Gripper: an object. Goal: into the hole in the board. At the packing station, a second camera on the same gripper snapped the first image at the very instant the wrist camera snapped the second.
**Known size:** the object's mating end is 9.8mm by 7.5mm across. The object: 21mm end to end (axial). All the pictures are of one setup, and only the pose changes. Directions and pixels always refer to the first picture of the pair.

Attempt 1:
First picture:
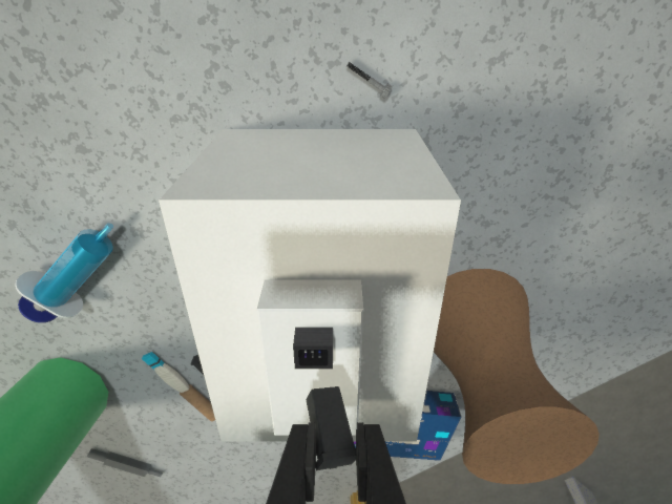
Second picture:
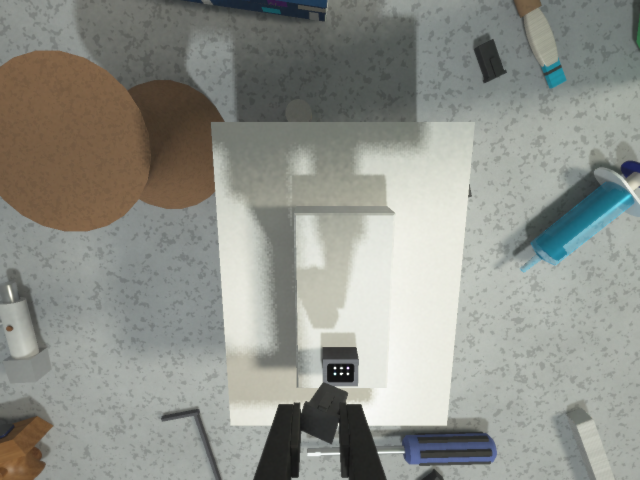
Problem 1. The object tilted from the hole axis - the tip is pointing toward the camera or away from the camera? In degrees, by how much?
Toward, 14.7°
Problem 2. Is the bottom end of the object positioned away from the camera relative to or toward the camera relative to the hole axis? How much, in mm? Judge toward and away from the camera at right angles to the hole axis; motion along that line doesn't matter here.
0.0 mm
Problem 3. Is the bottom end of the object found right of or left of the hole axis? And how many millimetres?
Right, 3.6 mm
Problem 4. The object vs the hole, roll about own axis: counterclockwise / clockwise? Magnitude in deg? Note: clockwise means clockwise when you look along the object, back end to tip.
Clockwise, 15.6°
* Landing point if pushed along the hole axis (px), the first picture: [323, 358]

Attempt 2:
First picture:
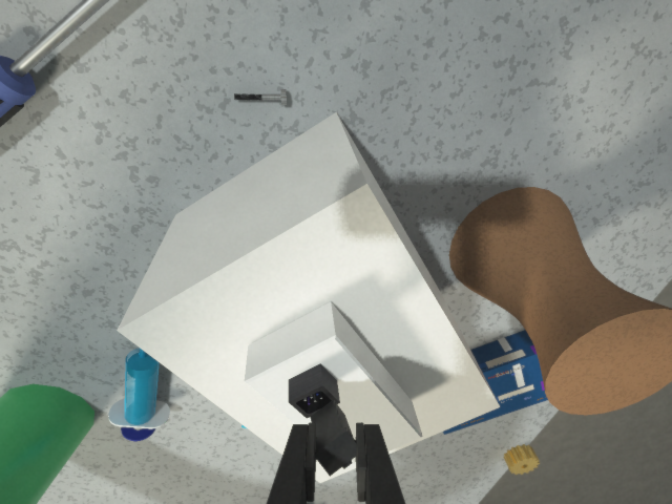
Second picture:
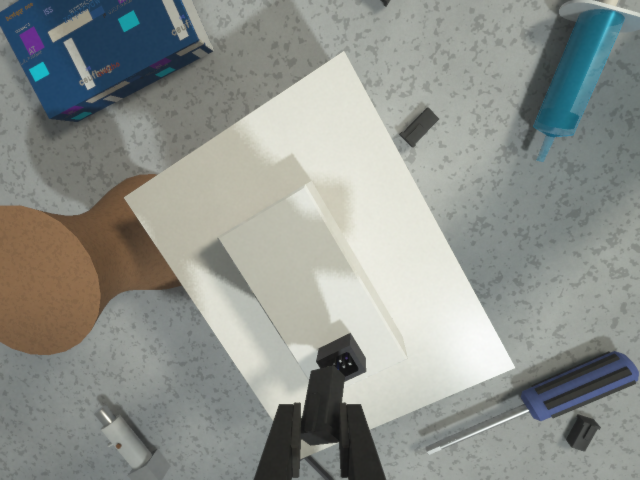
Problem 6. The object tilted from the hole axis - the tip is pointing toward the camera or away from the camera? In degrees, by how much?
Away, 27.6°
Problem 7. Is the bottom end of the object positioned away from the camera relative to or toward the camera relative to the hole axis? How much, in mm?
Away, 0.7 mm
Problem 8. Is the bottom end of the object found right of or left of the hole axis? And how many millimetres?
Right, 4.1 mm
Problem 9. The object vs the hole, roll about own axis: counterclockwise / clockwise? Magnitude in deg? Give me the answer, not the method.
Counterclockwise, 0.3°
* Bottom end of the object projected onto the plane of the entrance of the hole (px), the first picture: [326, 402]

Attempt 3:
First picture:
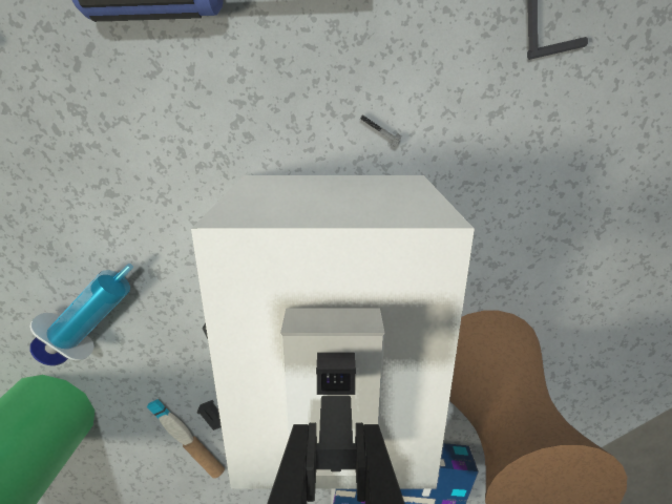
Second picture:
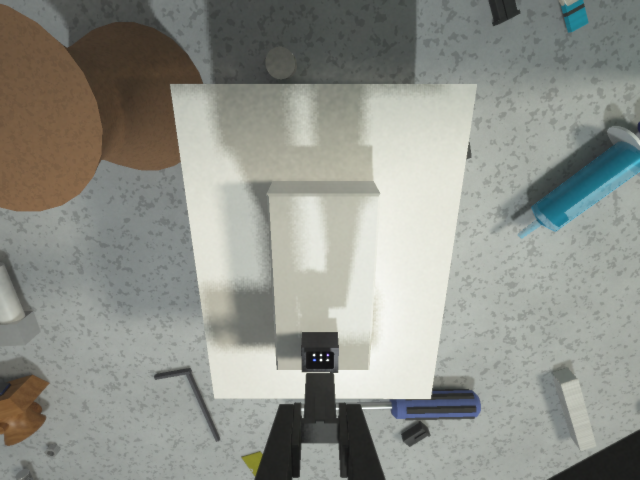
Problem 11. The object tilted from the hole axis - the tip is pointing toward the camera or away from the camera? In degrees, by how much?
Away, 0.3°
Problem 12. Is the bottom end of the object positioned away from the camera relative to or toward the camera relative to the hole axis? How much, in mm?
Toward, 0.1 mm
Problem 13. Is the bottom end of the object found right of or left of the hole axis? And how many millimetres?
0.0 mm
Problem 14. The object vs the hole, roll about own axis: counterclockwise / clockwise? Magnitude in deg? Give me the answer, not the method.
0.0°
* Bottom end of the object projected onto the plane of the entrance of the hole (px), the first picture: [335, 382]
